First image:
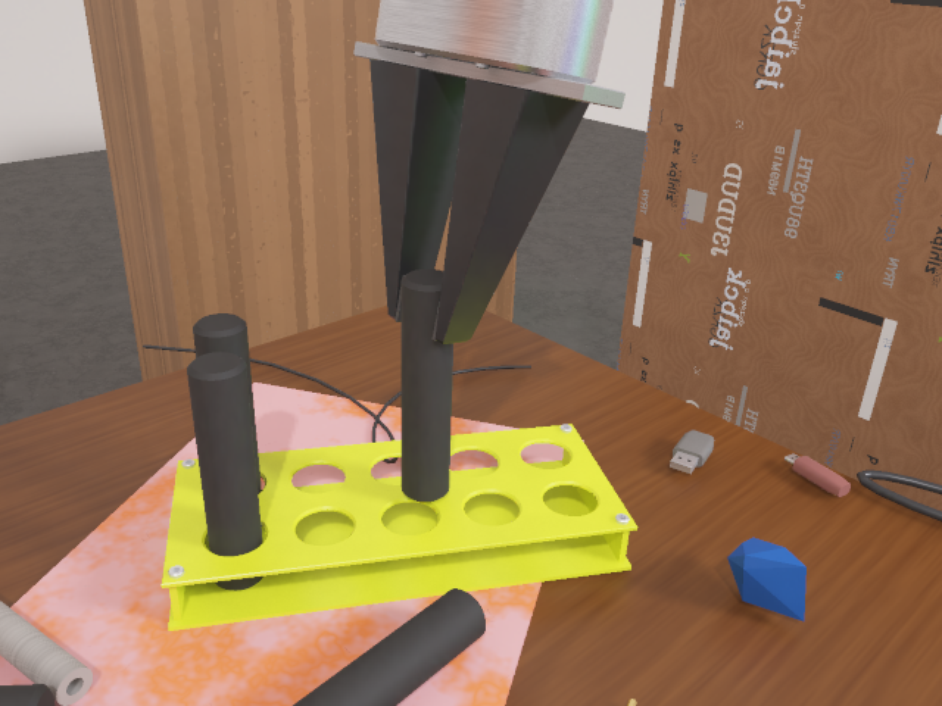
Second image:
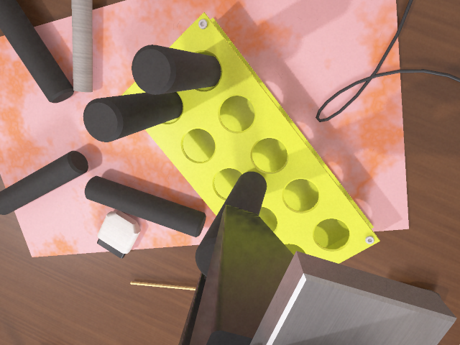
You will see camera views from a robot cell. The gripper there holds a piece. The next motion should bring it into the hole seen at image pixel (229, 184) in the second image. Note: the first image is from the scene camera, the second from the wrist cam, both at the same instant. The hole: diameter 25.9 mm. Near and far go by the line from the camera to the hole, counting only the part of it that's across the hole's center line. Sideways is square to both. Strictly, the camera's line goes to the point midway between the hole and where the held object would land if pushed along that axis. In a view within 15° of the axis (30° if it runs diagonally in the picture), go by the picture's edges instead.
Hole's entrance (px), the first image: [409, 515]
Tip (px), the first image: [425, 490]
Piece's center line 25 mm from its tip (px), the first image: [426, 445]
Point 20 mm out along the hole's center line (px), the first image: [409, 479]
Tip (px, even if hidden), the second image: [252, 184]
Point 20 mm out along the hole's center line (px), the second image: [224, 193]
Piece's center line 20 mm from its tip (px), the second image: [248, 194]
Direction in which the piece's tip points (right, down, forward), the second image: [0.20, -0.28, 0.94]
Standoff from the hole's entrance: 2.2 mm
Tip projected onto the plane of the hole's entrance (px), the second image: [252, 183]
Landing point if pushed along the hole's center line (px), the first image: [425, 494]
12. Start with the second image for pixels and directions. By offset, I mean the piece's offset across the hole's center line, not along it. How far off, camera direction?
9.4 mm too close to the camera.
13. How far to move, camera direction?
9.4 mm away from the camera.
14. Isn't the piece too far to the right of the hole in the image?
Yes
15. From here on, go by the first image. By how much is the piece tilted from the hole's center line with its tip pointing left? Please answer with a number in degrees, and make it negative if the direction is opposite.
0
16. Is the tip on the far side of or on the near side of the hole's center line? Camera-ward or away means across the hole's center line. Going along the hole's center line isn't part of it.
Far side
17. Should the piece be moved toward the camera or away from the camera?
toward the camera
